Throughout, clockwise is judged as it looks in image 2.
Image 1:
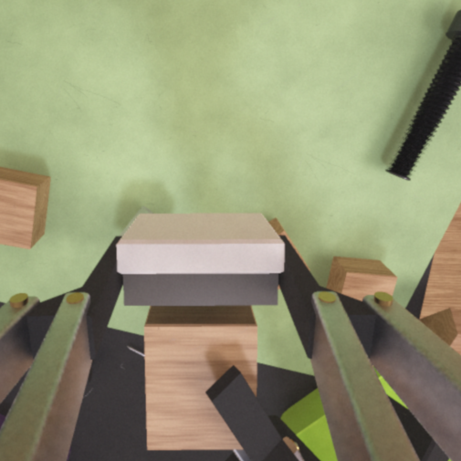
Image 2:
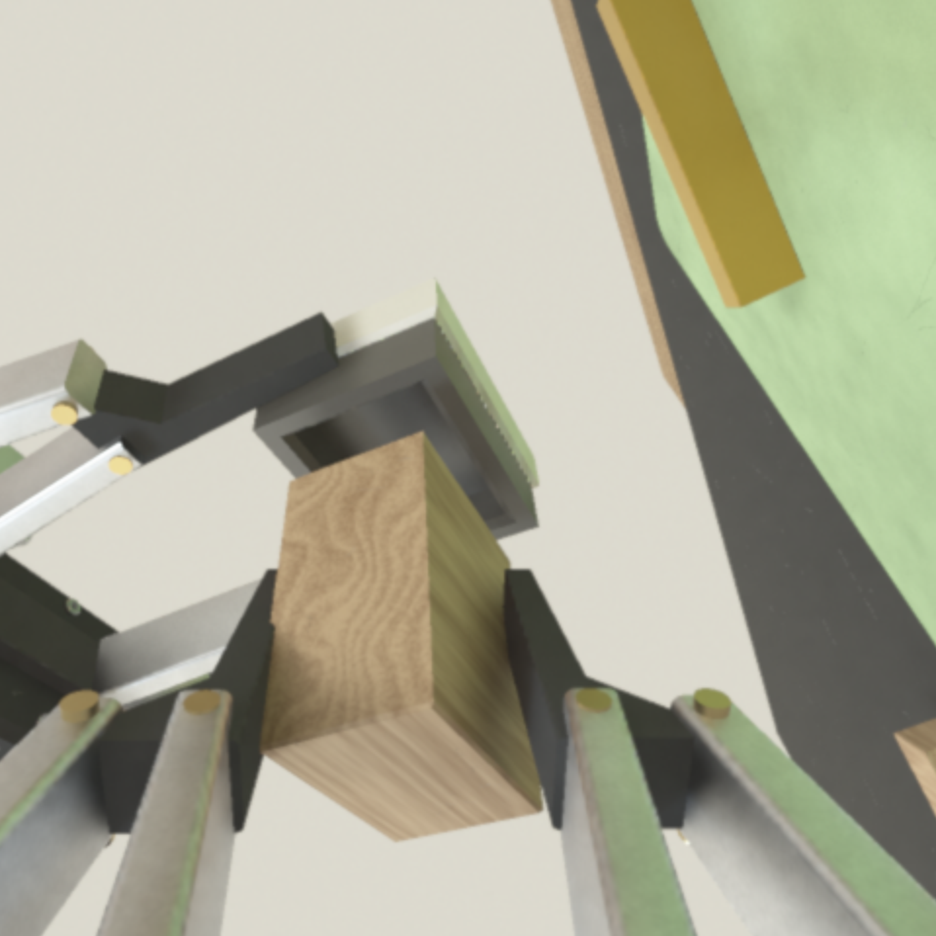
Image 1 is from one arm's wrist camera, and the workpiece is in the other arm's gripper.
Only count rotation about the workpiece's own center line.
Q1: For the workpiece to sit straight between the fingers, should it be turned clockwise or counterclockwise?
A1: clockwise
